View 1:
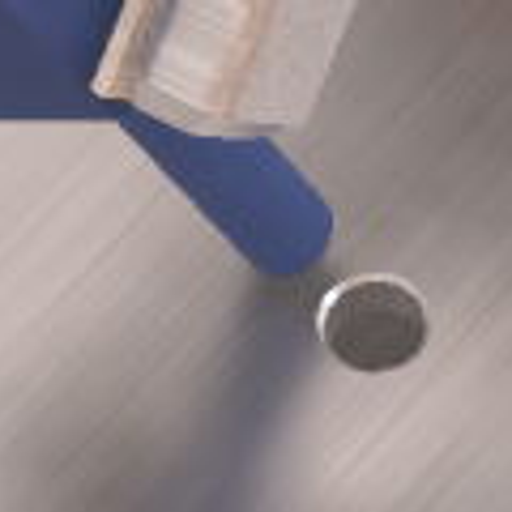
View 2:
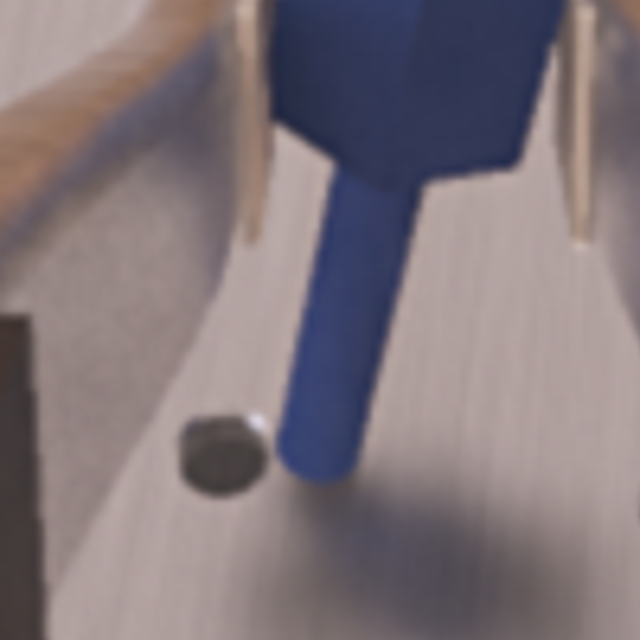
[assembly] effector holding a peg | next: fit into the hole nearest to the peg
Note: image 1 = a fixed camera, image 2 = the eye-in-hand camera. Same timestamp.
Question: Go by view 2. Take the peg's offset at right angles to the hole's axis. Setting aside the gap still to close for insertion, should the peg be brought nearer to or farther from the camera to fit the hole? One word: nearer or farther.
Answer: farther

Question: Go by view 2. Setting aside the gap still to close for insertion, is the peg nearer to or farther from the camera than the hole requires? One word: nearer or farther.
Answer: nearer

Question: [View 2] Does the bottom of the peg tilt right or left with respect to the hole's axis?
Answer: left

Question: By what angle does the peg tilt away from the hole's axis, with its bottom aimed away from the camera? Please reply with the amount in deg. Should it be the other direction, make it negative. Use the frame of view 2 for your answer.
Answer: -12

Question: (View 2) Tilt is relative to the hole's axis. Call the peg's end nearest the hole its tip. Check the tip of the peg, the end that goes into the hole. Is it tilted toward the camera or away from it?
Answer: Toward the camera
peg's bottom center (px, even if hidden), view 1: [291, 236]
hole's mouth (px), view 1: [374, 322]
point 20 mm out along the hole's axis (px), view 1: [351, 171]
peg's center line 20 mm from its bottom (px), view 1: [180, 114]
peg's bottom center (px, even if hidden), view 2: [316, 454]
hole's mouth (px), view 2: [223, 452]
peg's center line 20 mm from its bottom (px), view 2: [356, 278]
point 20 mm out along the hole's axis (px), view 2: [200, 327]
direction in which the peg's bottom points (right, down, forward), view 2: [-0.17, 0.79, 0.59]
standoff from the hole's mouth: 2.8 mm
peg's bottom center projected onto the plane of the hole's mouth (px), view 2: [317, 470]
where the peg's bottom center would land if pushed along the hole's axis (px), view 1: [295, 256]

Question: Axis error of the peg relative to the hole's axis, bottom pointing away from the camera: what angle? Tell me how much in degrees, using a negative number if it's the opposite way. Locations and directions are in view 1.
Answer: 3

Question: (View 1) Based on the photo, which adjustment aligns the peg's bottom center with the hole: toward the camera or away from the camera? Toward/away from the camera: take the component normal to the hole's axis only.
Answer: toward
